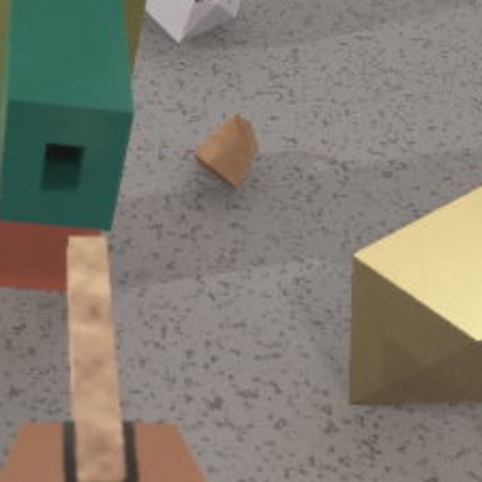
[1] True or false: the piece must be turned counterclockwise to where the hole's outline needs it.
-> False
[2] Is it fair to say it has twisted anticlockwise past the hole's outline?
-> Yes
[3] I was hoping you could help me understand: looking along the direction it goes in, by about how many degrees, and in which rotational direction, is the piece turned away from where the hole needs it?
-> 6° counterclockwise
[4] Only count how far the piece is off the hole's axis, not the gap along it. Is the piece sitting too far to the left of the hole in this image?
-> No
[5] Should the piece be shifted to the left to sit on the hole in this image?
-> Yes
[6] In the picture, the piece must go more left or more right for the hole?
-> More left
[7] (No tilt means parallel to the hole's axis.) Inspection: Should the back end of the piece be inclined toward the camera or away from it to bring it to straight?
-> The back end should be inclined 4° away from the camera.
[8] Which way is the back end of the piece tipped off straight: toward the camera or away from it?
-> The back end is tipped toward the camera.
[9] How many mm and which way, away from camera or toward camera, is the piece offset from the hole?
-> 8 mm away from the camera.
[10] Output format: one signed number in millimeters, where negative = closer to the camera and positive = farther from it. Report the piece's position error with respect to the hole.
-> 8
